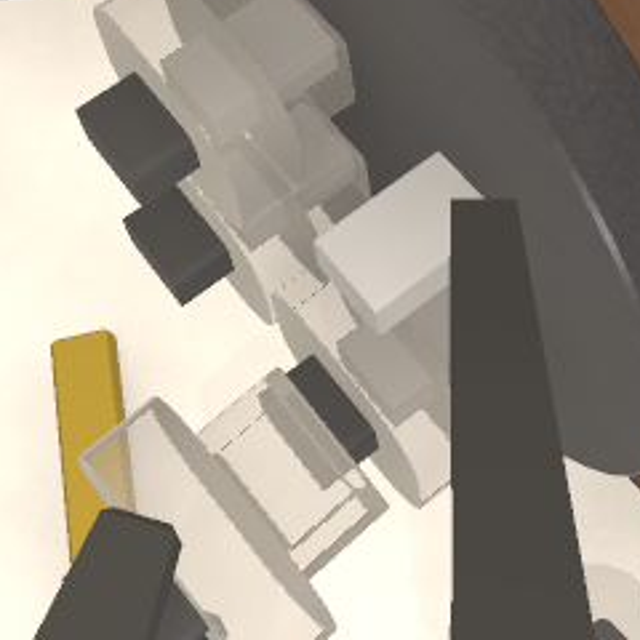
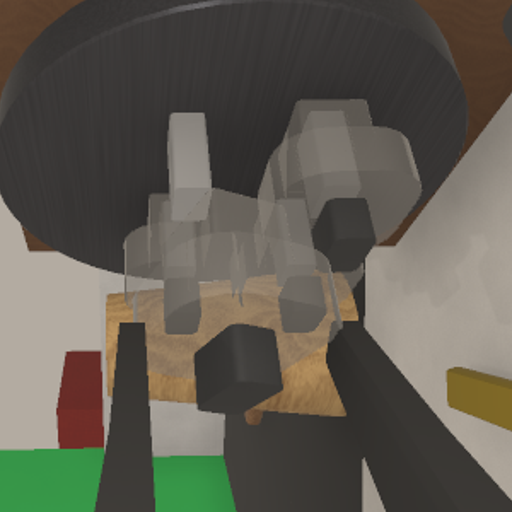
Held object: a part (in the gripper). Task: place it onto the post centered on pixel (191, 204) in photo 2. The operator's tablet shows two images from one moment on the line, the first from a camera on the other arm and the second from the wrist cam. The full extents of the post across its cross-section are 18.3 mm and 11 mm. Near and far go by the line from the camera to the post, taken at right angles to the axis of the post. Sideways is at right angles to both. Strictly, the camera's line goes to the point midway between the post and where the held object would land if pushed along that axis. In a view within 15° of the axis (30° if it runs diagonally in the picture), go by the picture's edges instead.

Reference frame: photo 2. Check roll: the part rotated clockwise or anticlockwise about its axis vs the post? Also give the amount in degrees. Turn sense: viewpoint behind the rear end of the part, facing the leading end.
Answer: Clockwise, 22°
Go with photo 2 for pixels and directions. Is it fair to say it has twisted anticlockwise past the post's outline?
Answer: No
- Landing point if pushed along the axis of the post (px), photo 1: (410, 374)
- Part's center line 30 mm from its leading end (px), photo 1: (183, 562)
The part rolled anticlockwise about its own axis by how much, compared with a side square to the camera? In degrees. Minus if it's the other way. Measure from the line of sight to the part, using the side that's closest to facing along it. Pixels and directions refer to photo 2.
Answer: -32
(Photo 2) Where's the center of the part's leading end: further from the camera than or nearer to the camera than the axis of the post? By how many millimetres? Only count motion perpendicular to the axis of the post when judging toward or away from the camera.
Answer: Nearer, 17 mm
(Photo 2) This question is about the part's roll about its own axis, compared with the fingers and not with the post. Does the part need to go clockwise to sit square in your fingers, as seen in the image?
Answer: No
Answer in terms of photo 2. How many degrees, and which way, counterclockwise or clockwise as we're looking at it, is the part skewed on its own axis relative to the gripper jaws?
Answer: 22 degrees clockwise
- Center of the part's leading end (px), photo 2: (221, 227)
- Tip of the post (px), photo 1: (345, 288)
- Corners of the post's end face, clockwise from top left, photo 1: (311, 237), (375, 312), (380, 339), (318, 266)
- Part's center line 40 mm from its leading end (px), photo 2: (235, 372)
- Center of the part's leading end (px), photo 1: (324, 440)
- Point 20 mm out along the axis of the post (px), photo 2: (195, 263)
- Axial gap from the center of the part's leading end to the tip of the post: 18 mm
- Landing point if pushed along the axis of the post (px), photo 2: (215, 170)
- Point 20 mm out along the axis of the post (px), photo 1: (252, 357)
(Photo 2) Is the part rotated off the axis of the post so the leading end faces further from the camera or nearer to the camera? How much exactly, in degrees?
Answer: Further, 4°
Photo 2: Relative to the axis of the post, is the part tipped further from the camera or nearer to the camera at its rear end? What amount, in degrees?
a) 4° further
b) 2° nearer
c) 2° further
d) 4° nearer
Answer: d
